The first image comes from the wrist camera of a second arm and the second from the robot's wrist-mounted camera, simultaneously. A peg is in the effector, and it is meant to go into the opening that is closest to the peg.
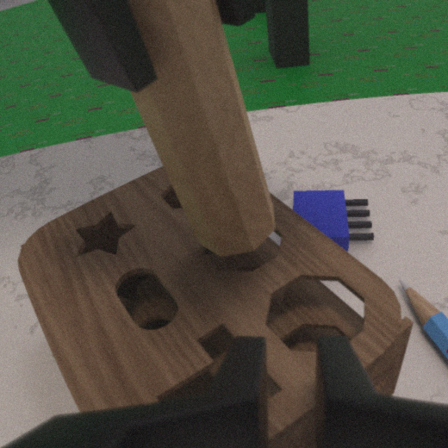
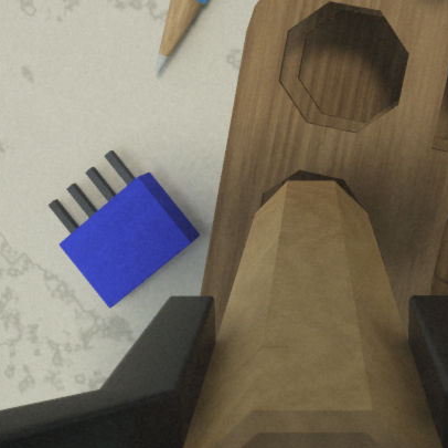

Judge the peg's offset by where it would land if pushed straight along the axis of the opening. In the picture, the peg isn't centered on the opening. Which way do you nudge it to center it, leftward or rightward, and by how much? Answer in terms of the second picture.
Leftward, 1 mm
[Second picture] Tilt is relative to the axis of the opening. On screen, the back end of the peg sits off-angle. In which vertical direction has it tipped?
Down
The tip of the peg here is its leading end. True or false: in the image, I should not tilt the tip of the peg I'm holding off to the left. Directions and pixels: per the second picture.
True
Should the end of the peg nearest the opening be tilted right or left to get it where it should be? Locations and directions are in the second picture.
right
